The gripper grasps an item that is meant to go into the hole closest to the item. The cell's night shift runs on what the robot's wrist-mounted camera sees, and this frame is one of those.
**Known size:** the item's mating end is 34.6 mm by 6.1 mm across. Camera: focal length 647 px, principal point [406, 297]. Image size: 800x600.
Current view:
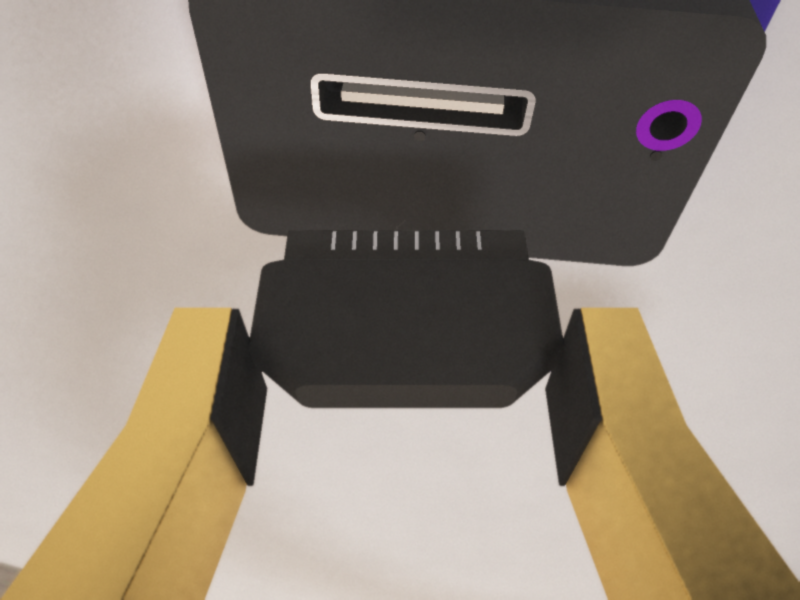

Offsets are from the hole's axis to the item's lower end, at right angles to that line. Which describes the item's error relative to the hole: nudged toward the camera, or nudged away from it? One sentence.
It's nudged away from the camera.
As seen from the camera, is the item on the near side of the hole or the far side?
far
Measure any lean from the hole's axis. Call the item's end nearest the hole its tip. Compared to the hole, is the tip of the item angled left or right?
Left.
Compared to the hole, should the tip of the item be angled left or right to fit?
Right.
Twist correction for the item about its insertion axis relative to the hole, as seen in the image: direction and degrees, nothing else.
clockwise 2°
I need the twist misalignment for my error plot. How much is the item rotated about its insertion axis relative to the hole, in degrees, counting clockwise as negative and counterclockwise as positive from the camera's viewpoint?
2°
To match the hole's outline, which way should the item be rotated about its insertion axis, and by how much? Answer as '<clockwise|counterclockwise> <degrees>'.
clockwise 2
